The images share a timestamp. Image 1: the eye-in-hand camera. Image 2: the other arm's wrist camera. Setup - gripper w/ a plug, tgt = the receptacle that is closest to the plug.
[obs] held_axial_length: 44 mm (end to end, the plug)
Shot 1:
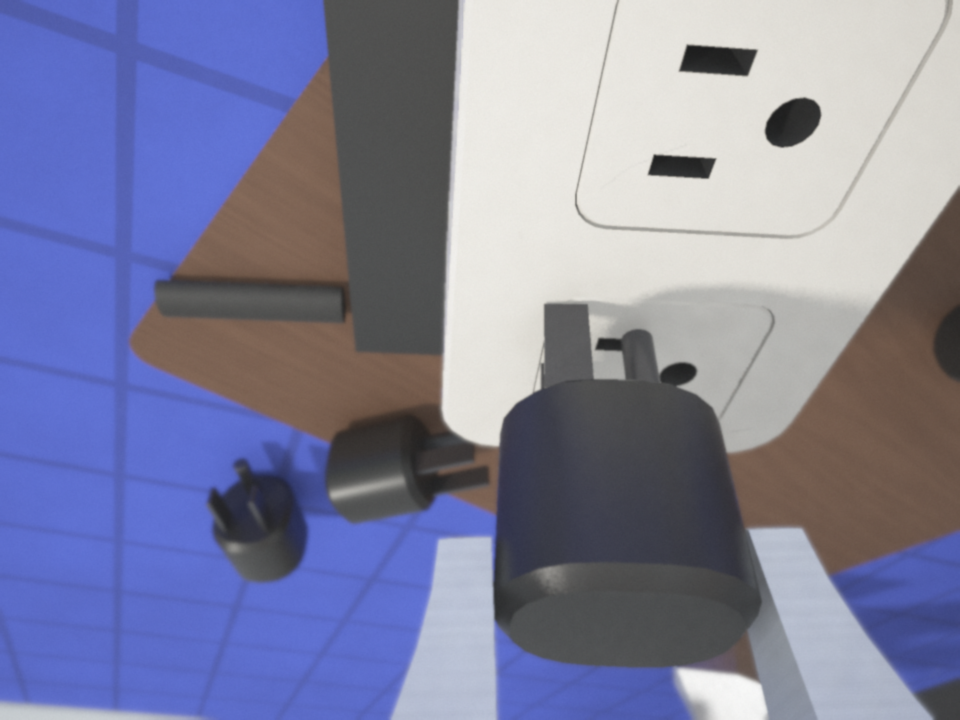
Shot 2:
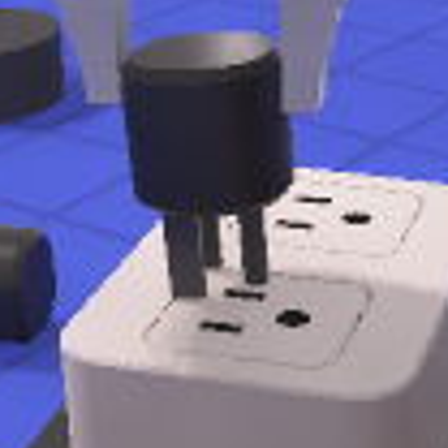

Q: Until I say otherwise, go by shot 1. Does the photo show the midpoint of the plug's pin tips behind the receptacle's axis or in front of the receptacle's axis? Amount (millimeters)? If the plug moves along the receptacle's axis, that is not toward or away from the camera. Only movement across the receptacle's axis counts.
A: in front, 11.5 mm
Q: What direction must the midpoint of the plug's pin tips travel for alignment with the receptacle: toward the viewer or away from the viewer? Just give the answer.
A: away
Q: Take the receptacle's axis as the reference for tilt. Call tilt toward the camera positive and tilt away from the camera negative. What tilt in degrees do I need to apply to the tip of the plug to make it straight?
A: +2°
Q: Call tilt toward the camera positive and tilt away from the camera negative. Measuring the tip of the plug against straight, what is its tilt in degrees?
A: -2°
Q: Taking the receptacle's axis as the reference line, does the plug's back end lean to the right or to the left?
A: left
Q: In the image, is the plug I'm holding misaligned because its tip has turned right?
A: Yes
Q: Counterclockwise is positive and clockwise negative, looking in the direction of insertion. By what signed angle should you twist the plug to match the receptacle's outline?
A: -6°
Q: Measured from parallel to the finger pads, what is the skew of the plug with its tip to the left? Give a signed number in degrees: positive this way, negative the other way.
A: -4
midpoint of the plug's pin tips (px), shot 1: (596, 337)
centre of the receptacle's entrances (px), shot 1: (642, 373)
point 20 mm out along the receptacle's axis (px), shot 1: (668, 479)
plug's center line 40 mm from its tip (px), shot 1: (620, 595)
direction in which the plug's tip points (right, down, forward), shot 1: [0.06, -0.74, 0.67]
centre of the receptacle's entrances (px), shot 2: (260, 314)
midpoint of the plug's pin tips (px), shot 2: (225, 282)
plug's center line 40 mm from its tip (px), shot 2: (203, 72)
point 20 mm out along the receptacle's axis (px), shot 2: (258, 210)
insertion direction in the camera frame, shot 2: [0.01, 0.83, 0.56]
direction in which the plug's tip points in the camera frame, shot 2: [0.08, 0.84, 0.54]
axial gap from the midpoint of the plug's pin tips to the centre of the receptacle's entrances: 0.8 mm
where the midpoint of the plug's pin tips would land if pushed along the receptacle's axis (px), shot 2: (225, 286)
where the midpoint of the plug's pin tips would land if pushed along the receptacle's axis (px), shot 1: (596, 333)
